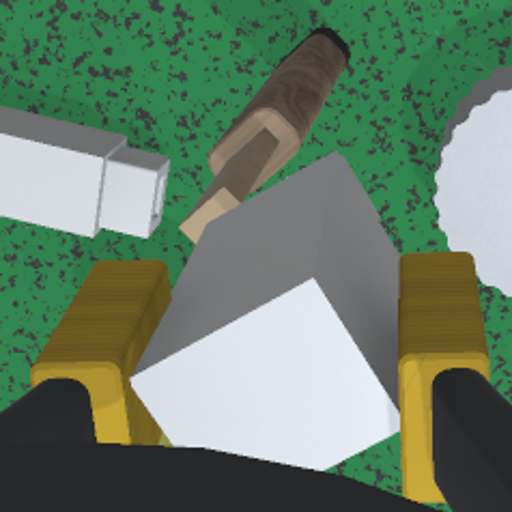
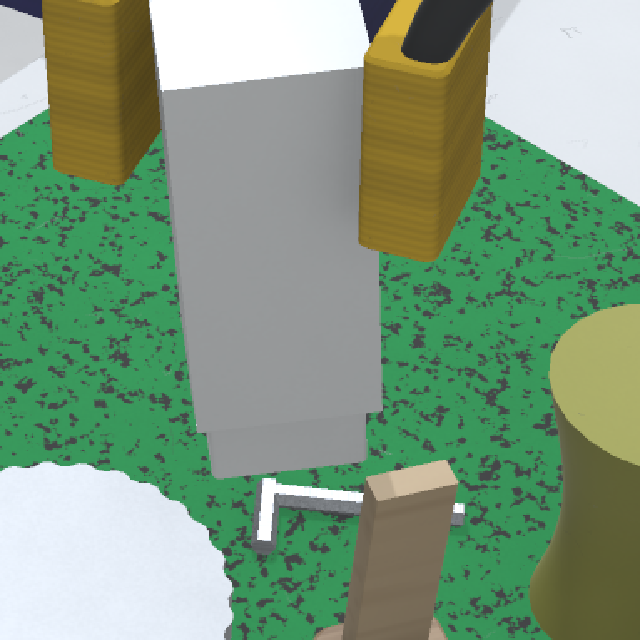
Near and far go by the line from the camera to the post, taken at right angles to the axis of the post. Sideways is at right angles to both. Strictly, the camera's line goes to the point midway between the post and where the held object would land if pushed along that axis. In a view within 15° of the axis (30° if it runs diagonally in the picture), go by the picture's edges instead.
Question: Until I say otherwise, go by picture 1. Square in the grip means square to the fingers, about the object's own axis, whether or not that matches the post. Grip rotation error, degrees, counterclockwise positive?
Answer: +28°

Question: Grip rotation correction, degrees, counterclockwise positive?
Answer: -28°

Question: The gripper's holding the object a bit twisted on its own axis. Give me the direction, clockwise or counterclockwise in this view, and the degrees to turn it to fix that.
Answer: Clockwise, 28°

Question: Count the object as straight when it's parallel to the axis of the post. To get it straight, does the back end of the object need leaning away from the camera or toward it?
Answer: Away from the camera

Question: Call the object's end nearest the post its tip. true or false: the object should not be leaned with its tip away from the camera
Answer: true

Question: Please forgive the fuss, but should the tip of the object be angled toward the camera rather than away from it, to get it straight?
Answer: Yes

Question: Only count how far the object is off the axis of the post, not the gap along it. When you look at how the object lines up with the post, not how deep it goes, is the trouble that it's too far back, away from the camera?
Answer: No

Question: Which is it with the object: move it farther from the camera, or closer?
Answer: Move it farther from the camera, 9.6 mm.

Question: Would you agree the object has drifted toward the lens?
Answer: Yes

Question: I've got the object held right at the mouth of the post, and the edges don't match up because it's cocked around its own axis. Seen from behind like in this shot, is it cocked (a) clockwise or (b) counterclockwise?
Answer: a

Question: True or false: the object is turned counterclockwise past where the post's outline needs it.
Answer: False

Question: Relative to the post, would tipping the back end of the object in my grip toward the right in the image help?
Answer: No

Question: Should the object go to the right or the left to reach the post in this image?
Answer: The left
